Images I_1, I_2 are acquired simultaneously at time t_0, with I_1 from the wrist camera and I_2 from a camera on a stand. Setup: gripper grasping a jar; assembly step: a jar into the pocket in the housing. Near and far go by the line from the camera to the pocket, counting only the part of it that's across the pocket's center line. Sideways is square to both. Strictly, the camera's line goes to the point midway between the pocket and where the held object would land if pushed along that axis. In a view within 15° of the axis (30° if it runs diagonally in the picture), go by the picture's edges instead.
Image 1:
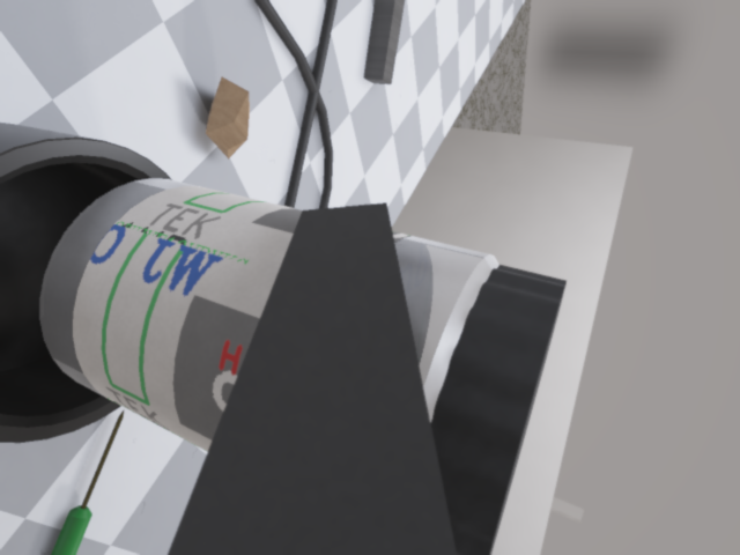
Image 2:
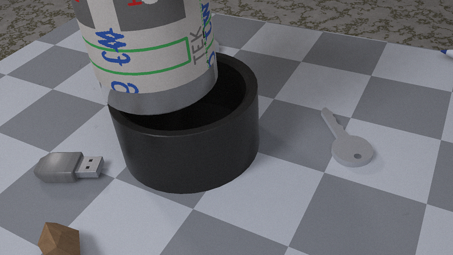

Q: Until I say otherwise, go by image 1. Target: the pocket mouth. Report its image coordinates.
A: [88, 293]
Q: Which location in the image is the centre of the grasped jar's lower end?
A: [148, 284]
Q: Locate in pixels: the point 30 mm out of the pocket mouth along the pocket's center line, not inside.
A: [171, 326]
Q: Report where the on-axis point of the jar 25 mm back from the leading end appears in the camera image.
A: [218, 310]
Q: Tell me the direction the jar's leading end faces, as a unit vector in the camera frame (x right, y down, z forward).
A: [-0.88, -0.24, 0.40]
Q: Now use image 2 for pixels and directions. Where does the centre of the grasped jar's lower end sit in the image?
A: [160, 82]
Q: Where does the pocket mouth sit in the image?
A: [182, 87]
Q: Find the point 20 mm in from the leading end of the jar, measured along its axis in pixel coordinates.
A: [152, 46]
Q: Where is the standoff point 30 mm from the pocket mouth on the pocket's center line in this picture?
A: [174, 34]
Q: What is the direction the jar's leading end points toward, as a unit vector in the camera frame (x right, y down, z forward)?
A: [0.08, 0.77, 0.63]
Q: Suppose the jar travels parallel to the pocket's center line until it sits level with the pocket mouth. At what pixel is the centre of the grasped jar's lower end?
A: [163, 95]
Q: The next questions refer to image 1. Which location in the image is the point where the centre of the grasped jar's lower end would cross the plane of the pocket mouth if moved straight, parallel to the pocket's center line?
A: [127, 277]
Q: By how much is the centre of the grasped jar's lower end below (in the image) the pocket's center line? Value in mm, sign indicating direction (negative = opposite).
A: -7.6
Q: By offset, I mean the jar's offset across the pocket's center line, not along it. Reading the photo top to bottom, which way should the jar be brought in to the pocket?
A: Toward the bottom
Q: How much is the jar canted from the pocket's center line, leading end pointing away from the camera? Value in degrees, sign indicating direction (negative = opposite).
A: -1
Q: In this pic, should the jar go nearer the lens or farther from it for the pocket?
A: Nearer
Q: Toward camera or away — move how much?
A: 8.5 mm toward the camera.
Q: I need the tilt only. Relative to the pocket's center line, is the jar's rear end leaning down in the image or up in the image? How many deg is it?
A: 0 degrees
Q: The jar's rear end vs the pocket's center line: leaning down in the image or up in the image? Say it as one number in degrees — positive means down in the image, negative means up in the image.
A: 0
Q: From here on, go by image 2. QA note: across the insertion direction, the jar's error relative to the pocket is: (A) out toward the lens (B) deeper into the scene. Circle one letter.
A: A
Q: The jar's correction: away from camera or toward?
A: Away from the camera.
